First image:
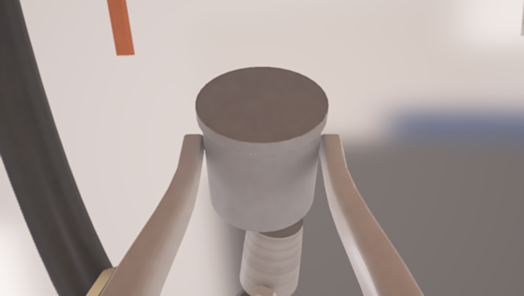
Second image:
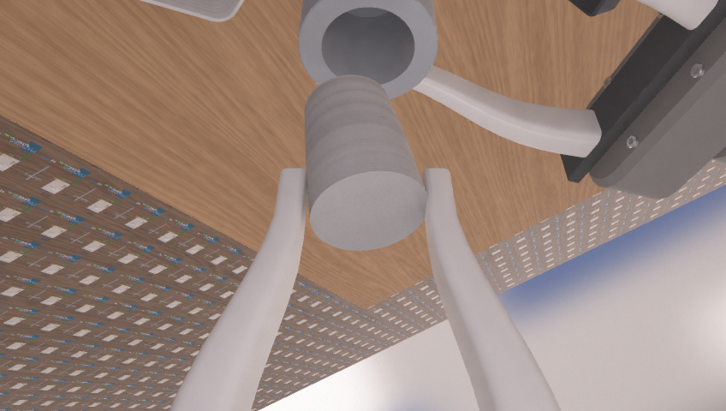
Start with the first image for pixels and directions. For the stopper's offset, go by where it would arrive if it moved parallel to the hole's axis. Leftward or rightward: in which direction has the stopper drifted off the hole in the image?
Rightward
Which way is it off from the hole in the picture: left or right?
Right
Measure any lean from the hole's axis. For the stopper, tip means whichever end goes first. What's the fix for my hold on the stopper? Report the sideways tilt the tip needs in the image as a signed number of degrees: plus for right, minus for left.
-4°
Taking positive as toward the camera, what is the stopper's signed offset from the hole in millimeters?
-4.3 mm
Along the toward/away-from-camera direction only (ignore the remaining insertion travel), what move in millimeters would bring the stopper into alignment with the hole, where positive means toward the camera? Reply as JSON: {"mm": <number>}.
{"mm": 4.3}
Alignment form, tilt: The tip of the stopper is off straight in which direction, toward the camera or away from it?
The tip is off straight by 8° away from the camera.
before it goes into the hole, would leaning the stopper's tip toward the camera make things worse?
no
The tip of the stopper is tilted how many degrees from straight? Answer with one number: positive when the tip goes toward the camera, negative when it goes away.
-8°
